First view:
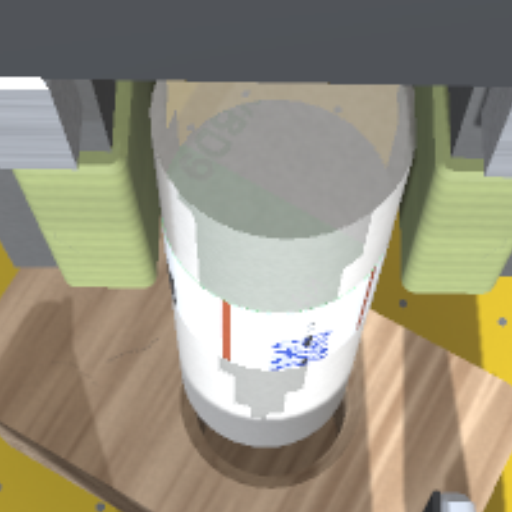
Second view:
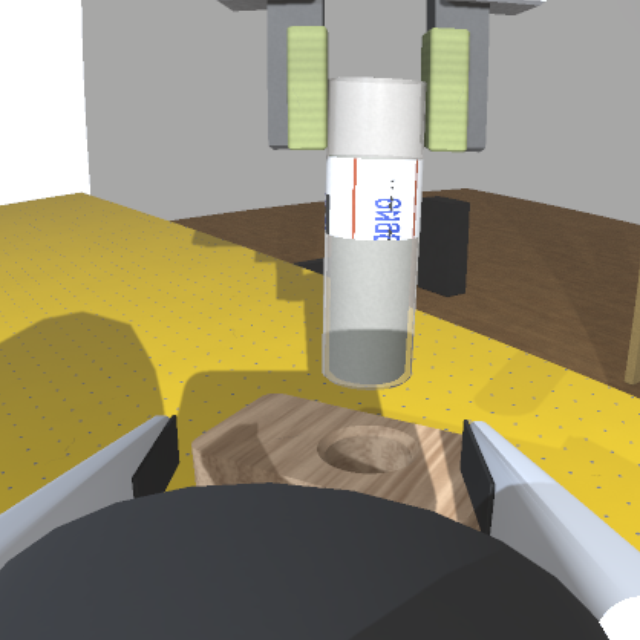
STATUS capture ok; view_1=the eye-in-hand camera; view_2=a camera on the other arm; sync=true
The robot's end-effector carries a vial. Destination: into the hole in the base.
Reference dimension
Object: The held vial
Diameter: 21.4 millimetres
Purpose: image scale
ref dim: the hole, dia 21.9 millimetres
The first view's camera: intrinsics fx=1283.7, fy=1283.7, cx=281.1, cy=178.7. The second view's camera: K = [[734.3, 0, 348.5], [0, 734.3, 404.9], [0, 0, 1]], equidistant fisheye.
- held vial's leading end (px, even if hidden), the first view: (265, 366)
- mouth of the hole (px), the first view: (271, 396)
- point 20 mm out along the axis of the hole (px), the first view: (270, 360)
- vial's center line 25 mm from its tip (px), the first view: (270, 300)
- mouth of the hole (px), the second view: (368, 448)
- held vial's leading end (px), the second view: (366, 375)
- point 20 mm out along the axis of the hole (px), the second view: (369, 374)
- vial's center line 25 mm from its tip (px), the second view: (370, 273)
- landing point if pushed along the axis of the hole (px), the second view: (365, 449)
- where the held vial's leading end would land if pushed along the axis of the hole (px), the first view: (265, 400)

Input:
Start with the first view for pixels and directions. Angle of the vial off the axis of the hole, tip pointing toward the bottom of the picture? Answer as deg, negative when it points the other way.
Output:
2

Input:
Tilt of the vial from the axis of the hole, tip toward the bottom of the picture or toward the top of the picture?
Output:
down

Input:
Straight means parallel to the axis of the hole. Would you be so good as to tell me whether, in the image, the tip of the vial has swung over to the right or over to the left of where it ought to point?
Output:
It has swung 2° over to the left.

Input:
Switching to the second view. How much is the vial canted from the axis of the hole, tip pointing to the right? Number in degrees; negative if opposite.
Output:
-1

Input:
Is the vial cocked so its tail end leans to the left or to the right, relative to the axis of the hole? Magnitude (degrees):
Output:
1° right
